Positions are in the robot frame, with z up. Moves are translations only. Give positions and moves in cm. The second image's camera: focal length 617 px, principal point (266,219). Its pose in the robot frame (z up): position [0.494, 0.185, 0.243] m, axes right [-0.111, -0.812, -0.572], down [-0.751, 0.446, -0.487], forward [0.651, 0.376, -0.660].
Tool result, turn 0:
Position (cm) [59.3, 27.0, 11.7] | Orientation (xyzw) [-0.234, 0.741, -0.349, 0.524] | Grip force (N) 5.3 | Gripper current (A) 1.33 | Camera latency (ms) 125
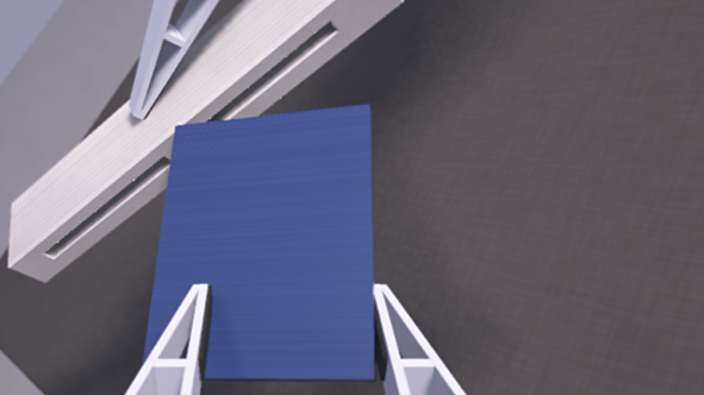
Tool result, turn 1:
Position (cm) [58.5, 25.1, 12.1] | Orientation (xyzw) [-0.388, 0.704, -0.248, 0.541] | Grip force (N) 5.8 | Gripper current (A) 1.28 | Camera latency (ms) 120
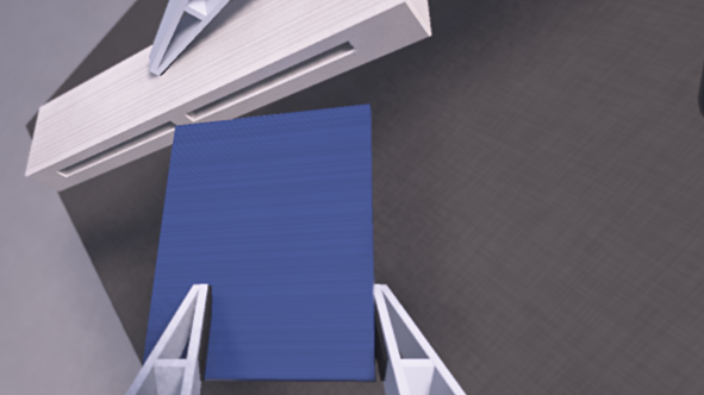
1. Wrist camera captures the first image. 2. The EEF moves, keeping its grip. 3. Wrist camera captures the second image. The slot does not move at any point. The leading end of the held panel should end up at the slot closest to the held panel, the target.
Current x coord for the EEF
58.5 cm

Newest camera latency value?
120 ms

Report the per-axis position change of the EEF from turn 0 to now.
[-0.8, -1.9, 0.4]
